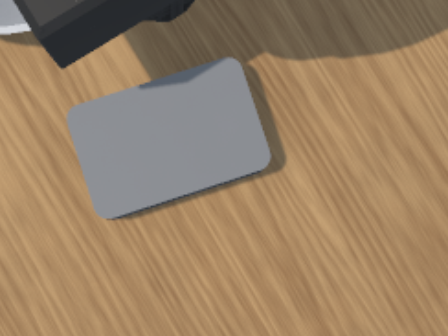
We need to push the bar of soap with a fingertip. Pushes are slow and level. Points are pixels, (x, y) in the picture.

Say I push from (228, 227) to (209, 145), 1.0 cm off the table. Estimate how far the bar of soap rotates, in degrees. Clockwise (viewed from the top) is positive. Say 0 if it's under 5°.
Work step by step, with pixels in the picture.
In the picture, it goes mostly up.
The center of mass is at (169, 140).
The push's line passes right of the center of mass.
Pushing up, right of the center of mass, turns it counterclockwise.
Answer: -23
